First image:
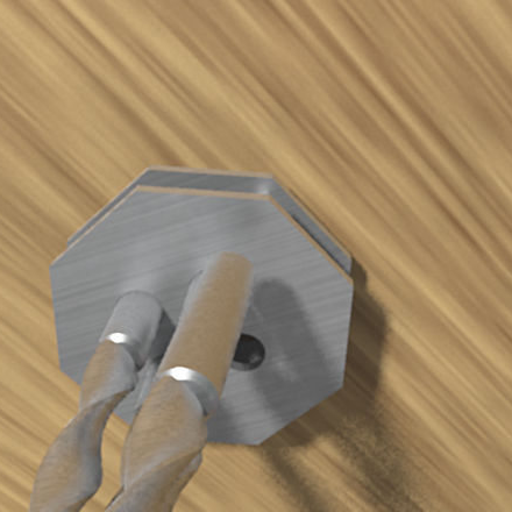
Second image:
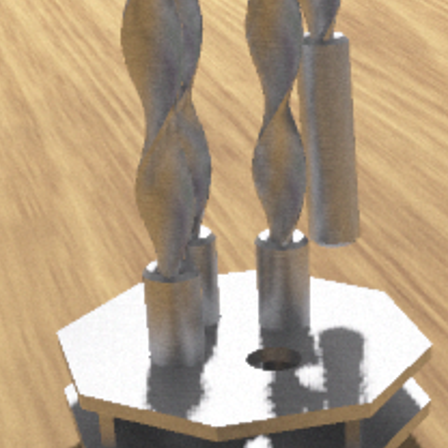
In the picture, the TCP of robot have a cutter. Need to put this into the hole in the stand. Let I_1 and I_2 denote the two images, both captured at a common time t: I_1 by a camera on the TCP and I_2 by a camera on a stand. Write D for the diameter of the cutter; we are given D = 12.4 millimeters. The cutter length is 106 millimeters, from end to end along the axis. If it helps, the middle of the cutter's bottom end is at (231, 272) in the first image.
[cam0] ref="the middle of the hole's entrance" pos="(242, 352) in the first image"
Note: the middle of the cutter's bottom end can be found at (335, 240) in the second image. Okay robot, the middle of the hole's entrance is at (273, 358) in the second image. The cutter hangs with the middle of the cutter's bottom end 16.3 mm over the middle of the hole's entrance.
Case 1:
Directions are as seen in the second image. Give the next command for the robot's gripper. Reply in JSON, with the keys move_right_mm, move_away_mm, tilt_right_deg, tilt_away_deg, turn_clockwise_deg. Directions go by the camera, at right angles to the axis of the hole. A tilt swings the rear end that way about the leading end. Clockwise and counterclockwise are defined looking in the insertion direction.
{"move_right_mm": -14.7, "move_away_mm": -31.0, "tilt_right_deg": 3, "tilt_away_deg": -3, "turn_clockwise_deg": 0}
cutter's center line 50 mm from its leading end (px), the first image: (179, 410)
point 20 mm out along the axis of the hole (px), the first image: (234, 399)
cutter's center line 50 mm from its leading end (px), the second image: (320, 24)
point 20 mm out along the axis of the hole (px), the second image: (270, 275)
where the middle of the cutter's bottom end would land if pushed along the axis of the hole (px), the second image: (335, 303)
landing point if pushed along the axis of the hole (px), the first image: (238, 241)

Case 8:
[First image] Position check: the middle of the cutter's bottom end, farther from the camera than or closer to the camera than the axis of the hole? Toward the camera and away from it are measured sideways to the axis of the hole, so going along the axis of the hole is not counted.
closer

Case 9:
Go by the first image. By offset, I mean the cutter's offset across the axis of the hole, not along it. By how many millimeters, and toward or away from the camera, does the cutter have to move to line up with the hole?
33.7 mm away from the camera.
